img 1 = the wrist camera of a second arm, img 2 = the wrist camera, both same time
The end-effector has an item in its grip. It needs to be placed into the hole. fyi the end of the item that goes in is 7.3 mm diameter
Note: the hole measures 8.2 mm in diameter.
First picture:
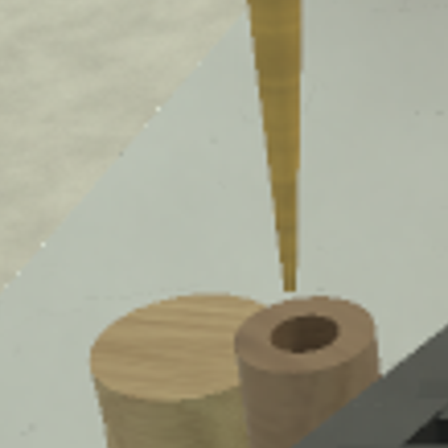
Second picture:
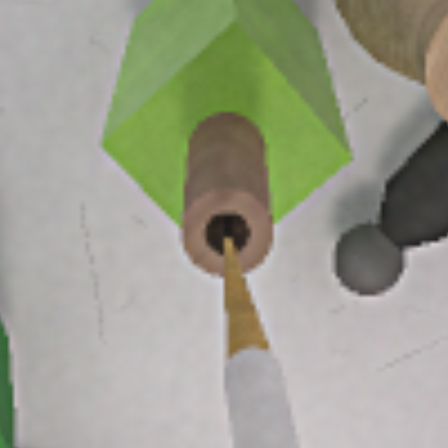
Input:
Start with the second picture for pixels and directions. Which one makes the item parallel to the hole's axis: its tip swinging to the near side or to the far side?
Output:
far side

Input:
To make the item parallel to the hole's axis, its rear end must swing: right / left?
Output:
left

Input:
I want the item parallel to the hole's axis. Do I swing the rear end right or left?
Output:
left

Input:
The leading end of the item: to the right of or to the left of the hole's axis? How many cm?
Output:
0.00 cm
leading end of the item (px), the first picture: (290, 289)
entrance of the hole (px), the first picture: (304, 333)
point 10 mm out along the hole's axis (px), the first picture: (295, 260)
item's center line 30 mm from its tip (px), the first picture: (277, 47)
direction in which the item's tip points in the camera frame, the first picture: [-0.01, 0.92, 0.40]
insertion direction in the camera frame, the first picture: [0.05, 0.88, 0.48]
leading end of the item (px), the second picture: (227, 240)
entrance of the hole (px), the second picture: (227, 233)
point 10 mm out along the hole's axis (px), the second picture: (227, 254)
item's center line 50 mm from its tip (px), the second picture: (254, 385)
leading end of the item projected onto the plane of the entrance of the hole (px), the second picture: (227, 228)
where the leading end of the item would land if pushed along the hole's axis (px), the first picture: (296, 334)
